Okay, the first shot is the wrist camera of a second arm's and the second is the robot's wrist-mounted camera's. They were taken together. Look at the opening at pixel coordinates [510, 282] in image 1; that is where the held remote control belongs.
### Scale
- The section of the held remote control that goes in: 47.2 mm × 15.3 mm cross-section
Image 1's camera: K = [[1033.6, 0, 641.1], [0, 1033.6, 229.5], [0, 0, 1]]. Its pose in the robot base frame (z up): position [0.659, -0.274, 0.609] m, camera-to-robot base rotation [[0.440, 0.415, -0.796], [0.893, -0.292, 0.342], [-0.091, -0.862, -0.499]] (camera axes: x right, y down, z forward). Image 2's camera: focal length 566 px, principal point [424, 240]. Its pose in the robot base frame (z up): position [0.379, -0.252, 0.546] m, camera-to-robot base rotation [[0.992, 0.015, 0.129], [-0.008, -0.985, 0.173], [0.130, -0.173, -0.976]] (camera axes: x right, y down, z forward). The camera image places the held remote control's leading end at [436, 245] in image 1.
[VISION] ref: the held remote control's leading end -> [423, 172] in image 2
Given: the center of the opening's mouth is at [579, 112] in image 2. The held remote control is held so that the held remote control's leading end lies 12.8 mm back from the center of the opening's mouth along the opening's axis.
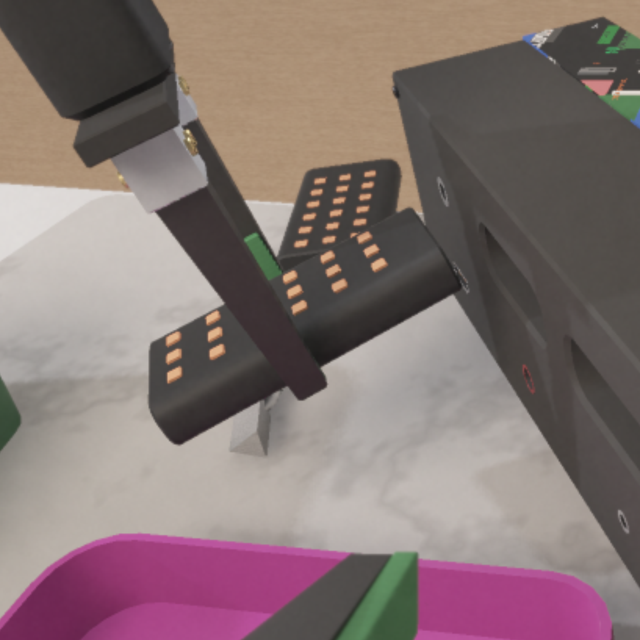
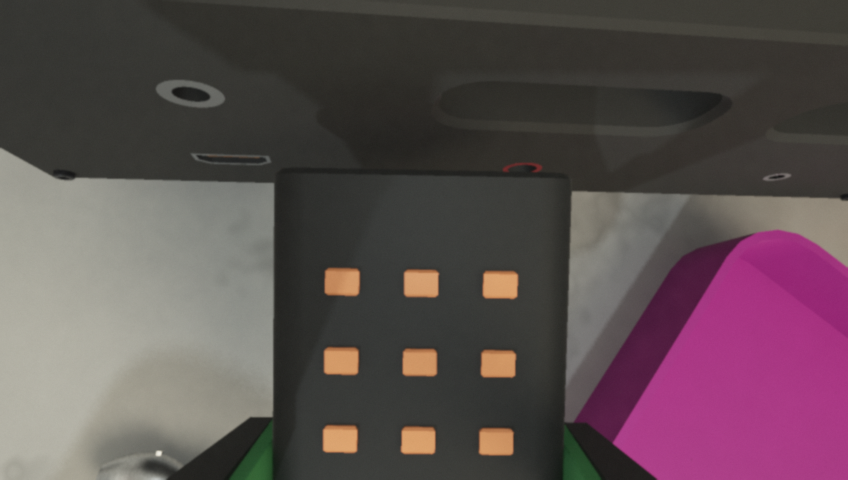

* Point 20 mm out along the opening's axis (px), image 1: [442, 305]
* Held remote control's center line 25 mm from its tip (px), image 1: [359, 286]
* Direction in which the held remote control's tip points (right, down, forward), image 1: [0.85, -0.48, 0.22]
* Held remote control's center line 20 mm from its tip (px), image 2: [421, 295]
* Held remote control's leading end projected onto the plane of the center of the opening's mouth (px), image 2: [422, 98]
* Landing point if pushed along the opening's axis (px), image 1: [477, 232]
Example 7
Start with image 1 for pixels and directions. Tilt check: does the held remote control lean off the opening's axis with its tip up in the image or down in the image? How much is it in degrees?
11° up
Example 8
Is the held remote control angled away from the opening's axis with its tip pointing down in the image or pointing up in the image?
Up
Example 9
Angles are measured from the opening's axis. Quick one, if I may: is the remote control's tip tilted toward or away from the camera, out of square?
Toward
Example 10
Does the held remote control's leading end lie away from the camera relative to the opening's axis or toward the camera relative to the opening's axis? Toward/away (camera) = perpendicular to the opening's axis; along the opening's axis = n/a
Away
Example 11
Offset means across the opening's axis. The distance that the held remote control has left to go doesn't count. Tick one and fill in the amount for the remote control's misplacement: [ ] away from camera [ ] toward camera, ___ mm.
Away from camera, 23.0 mm
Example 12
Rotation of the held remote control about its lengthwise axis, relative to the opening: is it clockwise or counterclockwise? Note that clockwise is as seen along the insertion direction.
Counterclockwise
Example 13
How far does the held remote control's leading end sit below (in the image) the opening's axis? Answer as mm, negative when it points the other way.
-16.8
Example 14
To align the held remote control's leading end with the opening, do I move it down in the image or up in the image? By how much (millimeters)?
16.8 mm down
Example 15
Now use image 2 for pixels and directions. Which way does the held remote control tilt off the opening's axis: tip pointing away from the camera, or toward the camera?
Toward
